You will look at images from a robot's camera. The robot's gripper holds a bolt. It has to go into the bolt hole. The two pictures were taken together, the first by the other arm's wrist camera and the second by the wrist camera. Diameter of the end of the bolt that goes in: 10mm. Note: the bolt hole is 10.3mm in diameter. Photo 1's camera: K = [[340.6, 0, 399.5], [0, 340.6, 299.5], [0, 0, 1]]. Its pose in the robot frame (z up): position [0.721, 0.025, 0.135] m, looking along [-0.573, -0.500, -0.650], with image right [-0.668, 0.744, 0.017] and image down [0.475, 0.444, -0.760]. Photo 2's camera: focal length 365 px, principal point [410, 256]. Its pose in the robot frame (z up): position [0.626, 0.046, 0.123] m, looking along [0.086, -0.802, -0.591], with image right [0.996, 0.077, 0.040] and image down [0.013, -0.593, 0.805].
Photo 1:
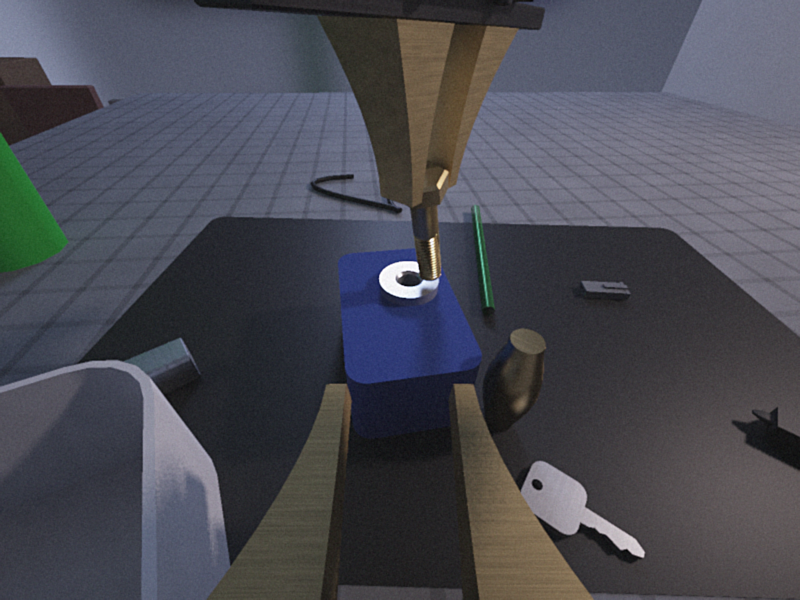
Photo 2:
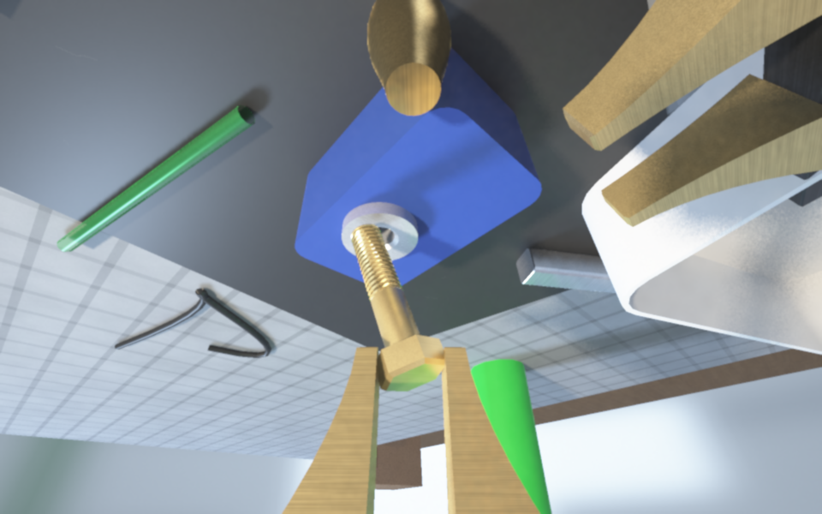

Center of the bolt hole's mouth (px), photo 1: [409, 278]
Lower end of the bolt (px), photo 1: [429, 273]
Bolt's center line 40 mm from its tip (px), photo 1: [422, 199]
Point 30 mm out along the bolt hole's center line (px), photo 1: [411, 217]
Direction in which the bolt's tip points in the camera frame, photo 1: [0.13, 0.57, 0.81]
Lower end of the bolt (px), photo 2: [365, 234]
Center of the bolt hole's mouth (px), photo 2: [380, 239]
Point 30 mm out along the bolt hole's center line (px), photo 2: [379, 317]
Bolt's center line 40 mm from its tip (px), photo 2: [403, 343]
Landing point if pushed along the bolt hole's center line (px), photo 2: [365, 224]
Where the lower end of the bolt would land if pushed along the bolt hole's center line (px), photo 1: [429, 280]
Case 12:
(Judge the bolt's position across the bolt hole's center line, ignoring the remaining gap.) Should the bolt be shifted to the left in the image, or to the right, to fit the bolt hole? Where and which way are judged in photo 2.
It should be shifted to the right.
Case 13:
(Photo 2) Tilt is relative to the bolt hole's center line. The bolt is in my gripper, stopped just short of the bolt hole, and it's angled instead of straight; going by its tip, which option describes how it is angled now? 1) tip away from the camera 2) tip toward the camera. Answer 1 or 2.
1
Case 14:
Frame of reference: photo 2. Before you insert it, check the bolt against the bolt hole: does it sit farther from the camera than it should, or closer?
Closer
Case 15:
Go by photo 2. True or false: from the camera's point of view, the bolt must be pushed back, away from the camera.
True
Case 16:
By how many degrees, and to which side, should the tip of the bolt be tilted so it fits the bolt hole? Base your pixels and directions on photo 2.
16.1° to the right
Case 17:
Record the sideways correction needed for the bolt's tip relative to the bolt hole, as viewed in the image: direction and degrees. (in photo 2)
Right, 16.1°
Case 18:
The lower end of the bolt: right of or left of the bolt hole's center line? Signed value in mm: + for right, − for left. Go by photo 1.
9.0
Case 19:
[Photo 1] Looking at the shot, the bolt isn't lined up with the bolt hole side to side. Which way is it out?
Right
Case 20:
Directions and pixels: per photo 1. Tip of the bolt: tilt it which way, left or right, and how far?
7.3° to the left
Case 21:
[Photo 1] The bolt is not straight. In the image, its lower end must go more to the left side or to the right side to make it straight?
left
